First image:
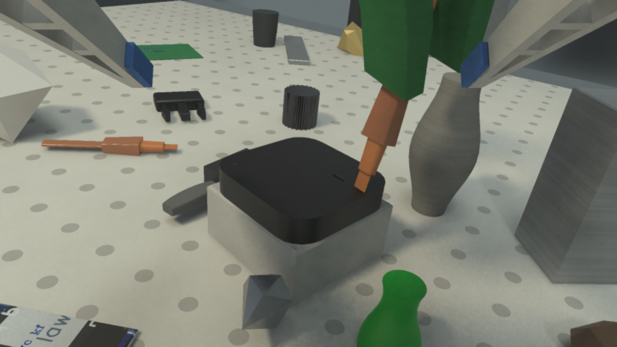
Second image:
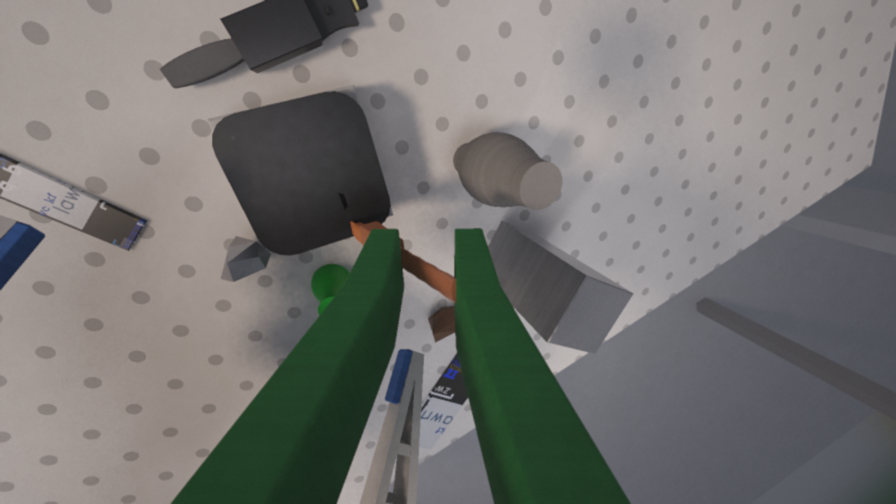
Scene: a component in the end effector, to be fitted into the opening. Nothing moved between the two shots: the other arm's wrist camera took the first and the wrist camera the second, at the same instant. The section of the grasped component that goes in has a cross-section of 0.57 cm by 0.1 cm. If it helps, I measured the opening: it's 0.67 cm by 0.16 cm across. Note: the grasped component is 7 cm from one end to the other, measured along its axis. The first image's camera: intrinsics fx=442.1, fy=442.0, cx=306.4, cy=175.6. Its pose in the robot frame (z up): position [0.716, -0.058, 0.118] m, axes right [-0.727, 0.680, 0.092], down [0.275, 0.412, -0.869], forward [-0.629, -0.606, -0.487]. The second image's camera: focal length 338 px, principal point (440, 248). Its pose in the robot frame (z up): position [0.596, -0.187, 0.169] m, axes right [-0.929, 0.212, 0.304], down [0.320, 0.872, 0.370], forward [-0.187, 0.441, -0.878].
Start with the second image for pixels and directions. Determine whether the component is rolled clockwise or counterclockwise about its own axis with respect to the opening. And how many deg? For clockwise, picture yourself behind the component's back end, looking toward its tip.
clockwise, 8°
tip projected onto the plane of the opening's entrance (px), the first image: (360, 190)
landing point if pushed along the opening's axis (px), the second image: (352, 227)
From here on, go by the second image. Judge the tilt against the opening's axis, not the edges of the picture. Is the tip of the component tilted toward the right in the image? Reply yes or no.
no
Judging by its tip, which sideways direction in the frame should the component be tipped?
Right
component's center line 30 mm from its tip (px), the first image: (388, 112)
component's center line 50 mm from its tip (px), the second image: (414, 265)
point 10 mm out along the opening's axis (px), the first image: (342, 154)
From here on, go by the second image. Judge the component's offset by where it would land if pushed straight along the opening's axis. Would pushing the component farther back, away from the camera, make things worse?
Yes
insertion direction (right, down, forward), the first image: [-0.09, 0.87, 0.49]
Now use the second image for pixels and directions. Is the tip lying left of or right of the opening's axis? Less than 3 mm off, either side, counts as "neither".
neither
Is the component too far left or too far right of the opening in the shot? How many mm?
Right, 0.9 mm
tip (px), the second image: (352, 227)
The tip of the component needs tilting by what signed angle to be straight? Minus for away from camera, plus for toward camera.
+2°
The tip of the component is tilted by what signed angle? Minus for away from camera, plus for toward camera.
-2°
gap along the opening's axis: 0.3 mm
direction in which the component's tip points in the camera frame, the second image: [-0.55, -0.26, 0.79]
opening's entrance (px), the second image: (344, 201)
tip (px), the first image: (360, 189)
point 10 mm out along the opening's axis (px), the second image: (345, 207)
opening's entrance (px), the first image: (338, 177)
